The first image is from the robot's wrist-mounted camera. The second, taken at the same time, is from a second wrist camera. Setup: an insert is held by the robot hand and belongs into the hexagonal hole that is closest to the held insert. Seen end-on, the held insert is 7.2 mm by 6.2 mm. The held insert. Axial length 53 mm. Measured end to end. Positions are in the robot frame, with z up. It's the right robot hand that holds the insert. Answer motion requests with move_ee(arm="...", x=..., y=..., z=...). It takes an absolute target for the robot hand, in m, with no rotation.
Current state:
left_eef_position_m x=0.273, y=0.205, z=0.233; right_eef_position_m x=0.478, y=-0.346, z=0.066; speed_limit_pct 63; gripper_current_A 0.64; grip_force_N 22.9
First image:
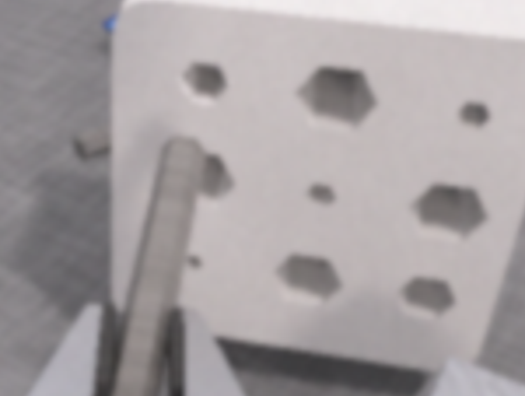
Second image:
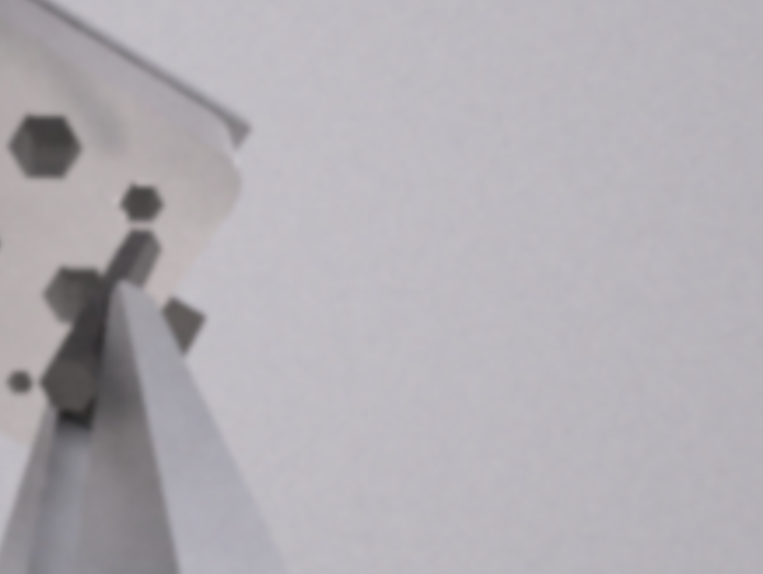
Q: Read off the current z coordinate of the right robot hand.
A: 0.066
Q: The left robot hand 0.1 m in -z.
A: move_ee(arm="left", x=0.273, y=0.205, z=0.133)
